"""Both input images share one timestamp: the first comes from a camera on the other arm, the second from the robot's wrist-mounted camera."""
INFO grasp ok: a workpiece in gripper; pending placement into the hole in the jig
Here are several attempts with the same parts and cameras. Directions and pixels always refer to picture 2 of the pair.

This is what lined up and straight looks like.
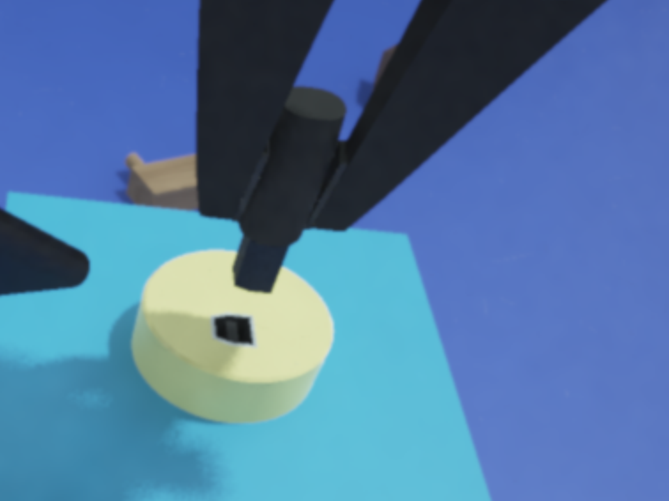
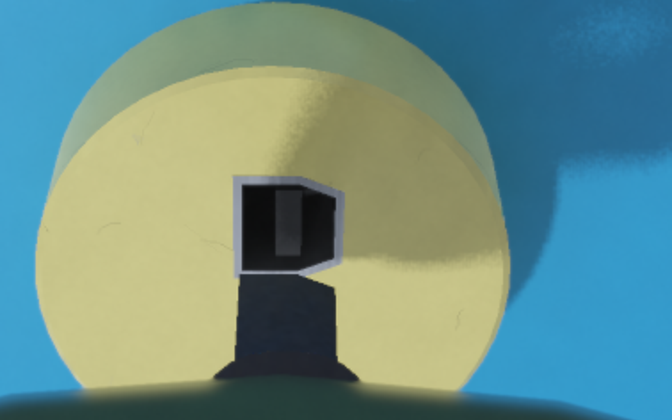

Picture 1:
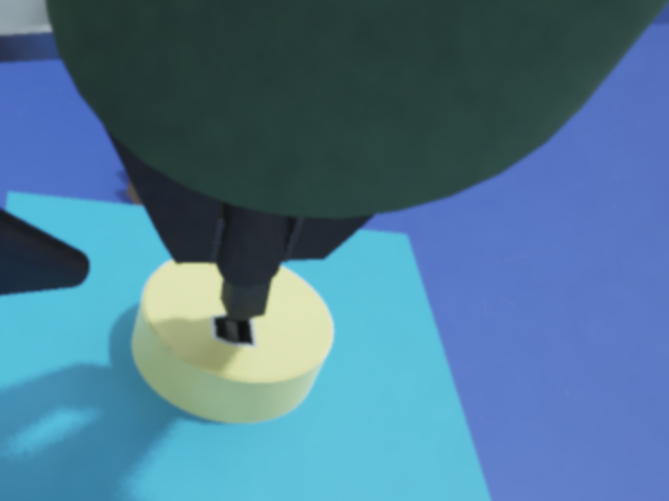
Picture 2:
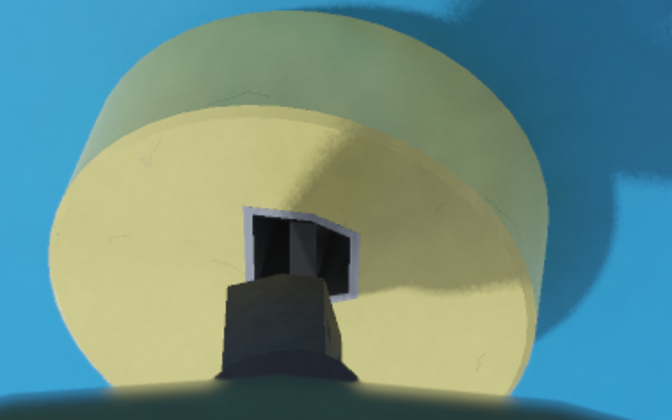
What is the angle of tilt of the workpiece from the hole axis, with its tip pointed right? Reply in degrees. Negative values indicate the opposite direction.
-8.0

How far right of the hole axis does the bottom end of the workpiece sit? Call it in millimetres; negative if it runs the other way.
0
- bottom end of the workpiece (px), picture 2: (286, 315)
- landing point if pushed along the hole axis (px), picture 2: (302, 260)

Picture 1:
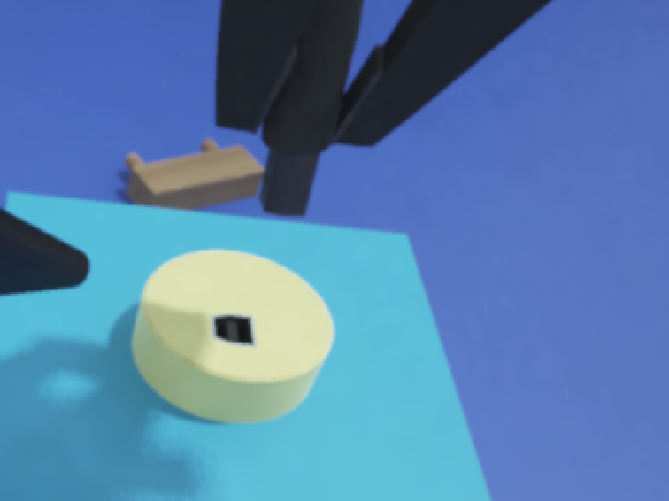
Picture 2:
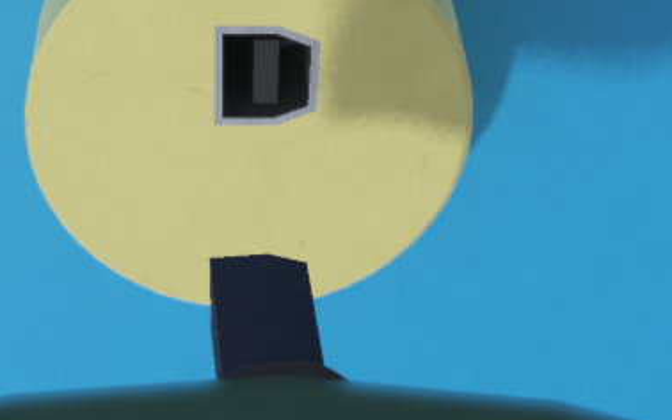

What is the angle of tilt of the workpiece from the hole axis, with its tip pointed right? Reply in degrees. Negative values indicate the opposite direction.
-4.4

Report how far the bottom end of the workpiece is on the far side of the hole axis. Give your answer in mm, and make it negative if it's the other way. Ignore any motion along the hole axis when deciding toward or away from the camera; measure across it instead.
2

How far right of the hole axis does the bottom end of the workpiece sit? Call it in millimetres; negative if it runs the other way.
-1
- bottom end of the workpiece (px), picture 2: (257, 289)
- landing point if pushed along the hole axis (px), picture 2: (251, 92)

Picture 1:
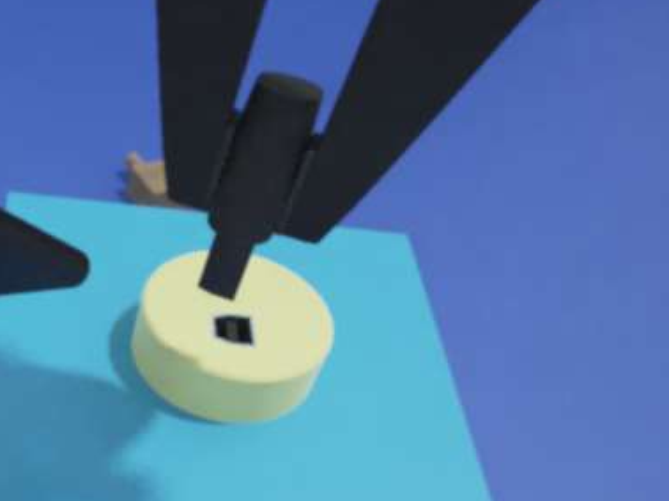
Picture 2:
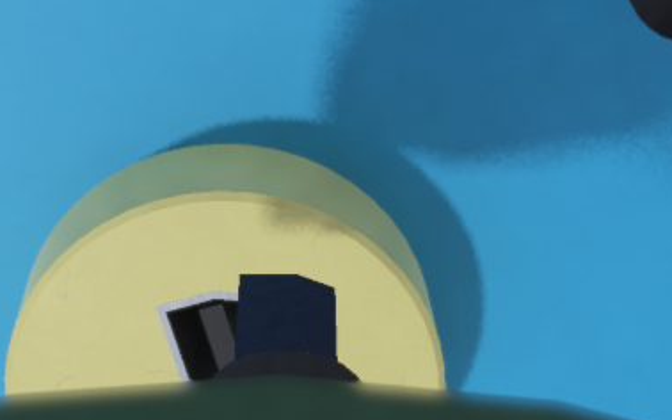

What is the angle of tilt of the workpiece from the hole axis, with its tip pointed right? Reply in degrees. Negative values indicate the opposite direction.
1.8

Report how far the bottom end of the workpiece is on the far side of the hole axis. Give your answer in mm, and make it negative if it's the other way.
-11

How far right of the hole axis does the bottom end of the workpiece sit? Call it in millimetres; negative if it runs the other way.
6
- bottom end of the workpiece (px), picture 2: (286, 315)
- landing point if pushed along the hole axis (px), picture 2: (282, 228)
